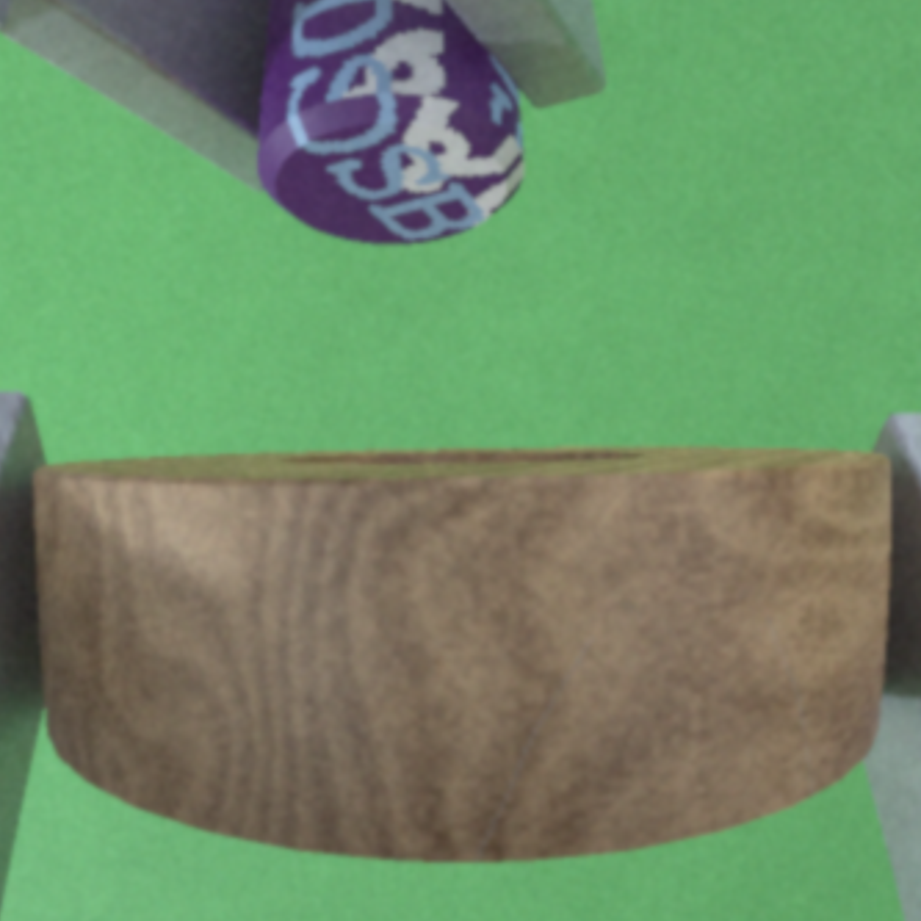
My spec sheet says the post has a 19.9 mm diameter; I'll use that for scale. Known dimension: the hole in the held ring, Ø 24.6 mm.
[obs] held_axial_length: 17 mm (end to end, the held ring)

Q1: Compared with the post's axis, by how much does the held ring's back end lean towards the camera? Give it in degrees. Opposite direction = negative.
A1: -19

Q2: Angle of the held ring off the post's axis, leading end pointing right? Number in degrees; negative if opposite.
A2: -1

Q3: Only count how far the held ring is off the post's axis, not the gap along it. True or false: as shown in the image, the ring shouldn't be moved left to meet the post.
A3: False

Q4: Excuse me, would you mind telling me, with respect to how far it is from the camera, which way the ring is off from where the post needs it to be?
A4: Too far from the camera

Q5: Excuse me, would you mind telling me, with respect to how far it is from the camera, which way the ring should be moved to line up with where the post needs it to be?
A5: Nearer the camera

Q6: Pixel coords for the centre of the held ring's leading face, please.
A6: [462, 457]

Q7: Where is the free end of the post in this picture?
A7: [390, 189]

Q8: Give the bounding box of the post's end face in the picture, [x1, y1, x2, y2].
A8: [275, 123, 506, 244]

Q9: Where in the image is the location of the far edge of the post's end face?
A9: [394, 245]

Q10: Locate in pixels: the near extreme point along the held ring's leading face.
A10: [490, 477]

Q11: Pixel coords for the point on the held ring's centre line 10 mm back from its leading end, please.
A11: [463, 603]

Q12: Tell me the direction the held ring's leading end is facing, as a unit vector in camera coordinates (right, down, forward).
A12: [-0.02, -1.00, -0.02]

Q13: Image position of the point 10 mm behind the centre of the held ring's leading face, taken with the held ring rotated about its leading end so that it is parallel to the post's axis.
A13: [463, 603]

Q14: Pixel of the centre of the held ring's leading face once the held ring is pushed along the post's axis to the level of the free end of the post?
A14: [456, 200]
